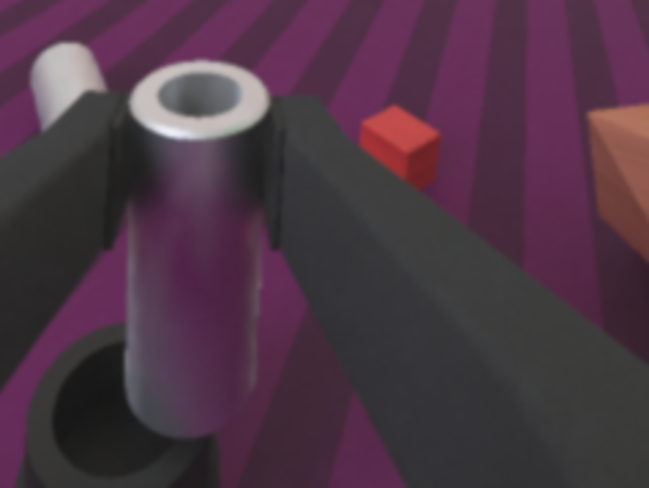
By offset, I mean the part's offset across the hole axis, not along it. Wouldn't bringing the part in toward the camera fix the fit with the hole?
Yes
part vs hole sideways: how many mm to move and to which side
12.6 mm, left
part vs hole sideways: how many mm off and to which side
12.6 mm, right
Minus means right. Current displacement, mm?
-12.6 mm
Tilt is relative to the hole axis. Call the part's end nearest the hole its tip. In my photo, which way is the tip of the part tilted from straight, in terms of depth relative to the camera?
Toward the camera
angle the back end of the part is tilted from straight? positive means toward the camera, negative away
-2°
